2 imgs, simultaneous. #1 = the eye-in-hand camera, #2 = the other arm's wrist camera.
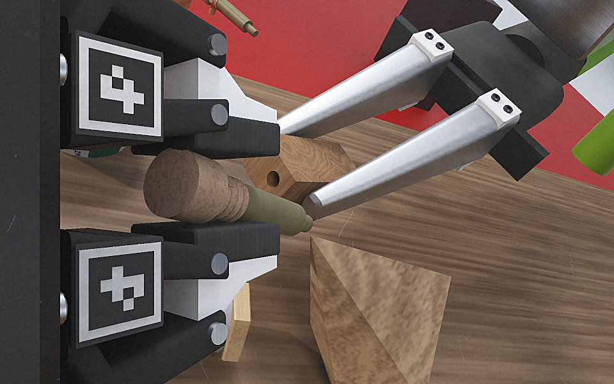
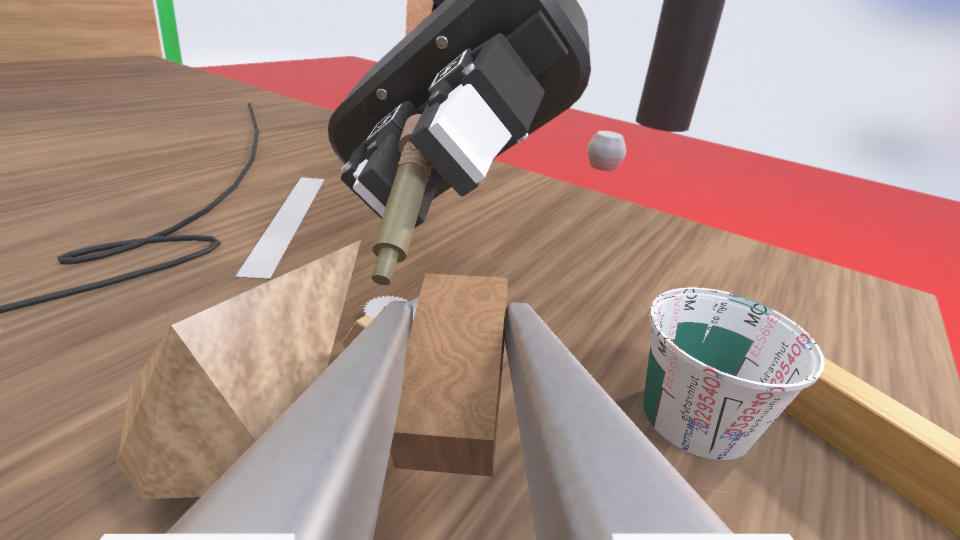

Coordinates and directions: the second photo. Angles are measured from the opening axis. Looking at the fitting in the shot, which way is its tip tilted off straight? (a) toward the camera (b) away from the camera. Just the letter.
b
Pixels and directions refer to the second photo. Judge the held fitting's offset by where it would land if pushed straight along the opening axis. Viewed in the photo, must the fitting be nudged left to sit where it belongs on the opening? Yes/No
No
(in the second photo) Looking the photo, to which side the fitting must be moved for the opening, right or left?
Right
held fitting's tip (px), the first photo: (305, 223)
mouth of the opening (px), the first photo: (273, 179)
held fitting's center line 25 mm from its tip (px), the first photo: (267, 211)
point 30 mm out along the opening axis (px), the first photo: (210, 177)
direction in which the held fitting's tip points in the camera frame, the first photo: [0.44, 0.21, 0.87]
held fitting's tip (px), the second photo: (381, 280)
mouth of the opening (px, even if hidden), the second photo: (452, 293)
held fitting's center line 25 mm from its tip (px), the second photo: (400, 216)
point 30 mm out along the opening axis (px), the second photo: (464, 231)
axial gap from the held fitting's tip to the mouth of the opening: 1.3 mm
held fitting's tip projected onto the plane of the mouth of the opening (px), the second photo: (380, 283)
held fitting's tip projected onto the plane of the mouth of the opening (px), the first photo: (307, 223)
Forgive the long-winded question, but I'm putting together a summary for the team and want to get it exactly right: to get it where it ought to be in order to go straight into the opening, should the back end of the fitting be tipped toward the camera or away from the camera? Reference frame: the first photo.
Away
